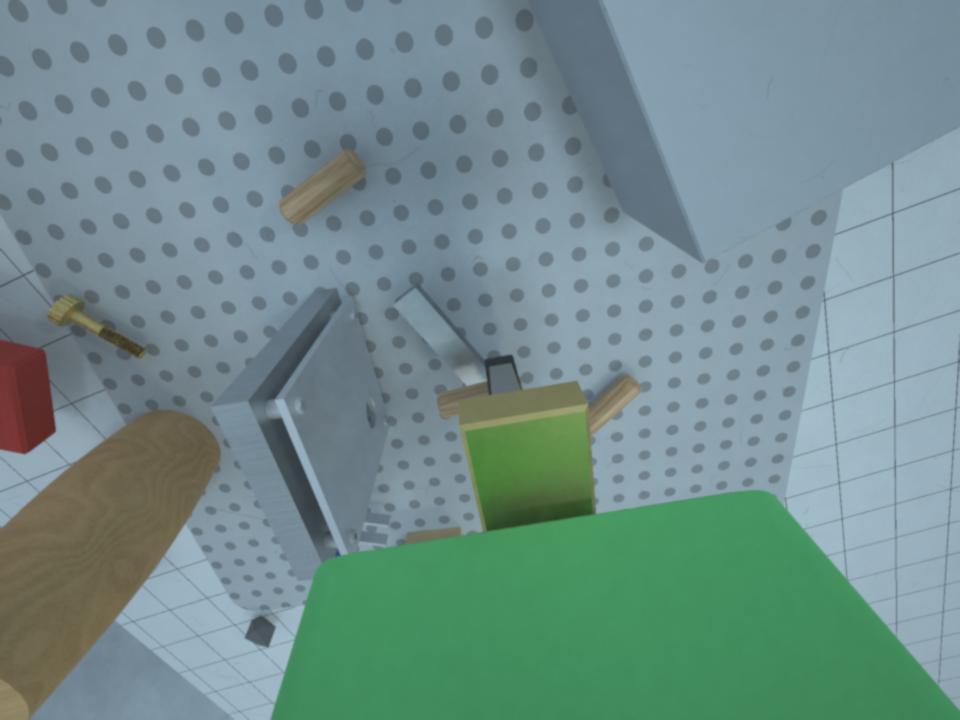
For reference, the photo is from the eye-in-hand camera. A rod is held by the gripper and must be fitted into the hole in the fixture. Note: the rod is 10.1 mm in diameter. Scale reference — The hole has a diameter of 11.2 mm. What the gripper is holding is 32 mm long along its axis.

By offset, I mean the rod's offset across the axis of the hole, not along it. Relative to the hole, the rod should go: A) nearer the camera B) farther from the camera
A

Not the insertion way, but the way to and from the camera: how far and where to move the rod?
4.1 mm closer to the camera

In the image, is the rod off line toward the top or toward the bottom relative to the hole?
Toward the bottom

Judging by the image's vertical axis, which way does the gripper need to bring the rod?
Up

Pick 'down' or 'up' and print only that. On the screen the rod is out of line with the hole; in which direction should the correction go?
up

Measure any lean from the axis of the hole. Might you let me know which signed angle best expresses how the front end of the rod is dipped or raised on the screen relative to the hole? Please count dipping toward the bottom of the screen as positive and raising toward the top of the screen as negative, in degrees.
+5°

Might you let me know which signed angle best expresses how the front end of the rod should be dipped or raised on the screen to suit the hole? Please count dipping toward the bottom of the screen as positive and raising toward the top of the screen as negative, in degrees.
-5°
